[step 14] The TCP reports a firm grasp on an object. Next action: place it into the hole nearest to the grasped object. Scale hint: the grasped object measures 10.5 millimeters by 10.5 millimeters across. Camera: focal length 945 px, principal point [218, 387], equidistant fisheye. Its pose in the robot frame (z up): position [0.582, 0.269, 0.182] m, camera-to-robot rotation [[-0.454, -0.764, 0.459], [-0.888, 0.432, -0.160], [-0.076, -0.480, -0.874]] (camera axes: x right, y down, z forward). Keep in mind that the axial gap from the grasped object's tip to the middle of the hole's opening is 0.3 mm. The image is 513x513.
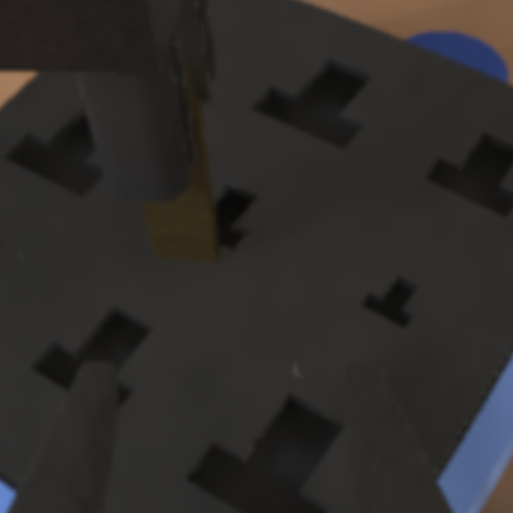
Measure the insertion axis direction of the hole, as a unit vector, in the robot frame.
[0.00, 0.00, -1.00]
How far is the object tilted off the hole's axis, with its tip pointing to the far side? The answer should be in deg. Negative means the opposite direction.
2
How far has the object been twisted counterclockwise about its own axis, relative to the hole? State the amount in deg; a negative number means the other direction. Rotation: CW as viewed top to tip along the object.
26
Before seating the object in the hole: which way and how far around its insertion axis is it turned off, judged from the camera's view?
counterclockwise 26°
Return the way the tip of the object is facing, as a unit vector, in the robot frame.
[0.03, -0.01, -1.00]
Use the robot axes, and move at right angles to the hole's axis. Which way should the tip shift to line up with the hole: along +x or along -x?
+x
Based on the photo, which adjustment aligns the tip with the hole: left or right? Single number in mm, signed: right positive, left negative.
6.0
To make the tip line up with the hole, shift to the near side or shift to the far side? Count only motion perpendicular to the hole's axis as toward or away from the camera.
far side
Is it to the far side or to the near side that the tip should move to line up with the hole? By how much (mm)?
4.3 mm to the far side
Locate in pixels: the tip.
[190, 234]
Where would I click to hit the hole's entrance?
[223, 212]
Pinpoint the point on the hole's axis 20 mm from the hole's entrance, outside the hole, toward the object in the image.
[214, 130]
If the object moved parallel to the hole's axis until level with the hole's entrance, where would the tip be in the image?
[191, 236]
